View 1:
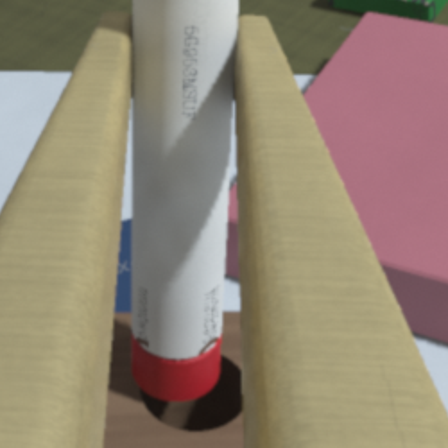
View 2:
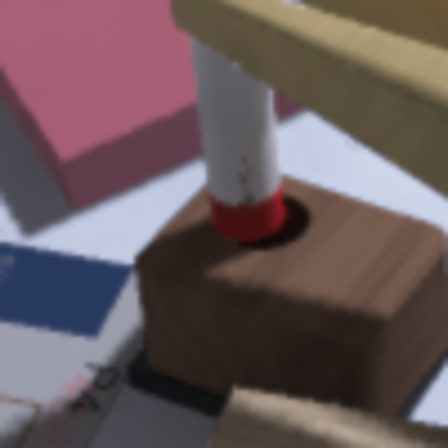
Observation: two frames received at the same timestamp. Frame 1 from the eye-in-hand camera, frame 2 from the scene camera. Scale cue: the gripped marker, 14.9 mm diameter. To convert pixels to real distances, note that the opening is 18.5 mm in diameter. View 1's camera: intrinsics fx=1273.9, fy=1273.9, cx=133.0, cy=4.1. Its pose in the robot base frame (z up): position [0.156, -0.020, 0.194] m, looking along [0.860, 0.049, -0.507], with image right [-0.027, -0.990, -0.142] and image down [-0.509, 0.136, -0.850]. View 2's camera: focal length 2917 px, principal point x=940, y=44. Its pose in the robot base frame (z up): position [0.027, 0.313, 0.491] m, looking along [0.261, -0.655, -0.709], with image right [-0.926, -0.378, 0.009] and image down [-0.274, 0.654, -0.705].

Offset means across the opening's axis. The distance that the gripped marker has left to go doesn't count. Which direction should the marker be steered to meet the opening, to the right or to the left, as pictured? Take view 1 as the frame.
It should be steered to the right.
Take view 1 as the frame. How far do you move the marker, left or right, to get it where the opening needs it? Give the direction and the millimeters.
3.3 mm right
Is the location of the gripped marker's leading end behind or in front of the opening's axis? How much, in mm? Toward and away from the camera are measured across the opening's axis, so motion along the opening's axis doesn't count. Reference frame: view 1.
Behind, 2.0 mm
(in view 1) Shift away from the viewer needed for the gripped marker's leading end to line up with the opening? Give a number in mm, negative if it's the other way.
-2.0
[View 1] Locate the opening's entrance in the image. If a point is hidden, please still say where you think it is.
x=194, y=388
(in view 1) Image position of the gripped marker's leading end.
x=175, y=371
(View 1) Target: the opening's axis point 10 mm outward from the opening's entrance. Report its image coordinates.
x=195, y=345
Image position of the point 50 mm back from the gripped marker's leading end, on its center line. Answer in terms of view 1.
x=181, y=132
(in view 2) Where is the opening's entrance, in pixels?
x=266, y=221
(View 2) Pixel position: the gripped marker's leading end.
x=248, y=221
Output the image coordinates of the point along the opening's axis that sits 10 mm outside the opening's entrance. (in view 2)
x=262, y=185
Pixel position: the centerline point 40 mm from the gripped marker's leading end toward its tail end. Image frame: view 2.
x=232, y=70
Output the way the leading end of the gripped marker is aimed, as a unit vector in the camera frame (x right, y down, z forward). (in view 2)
[-0.06, 0.79, 0.61]
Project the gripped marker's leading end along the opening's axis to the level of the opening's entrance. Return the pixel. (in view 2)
x=248, y=226
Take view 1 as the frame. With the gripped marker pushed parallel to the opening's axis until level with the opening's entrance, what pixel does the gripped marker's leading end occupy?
x=175, y=378
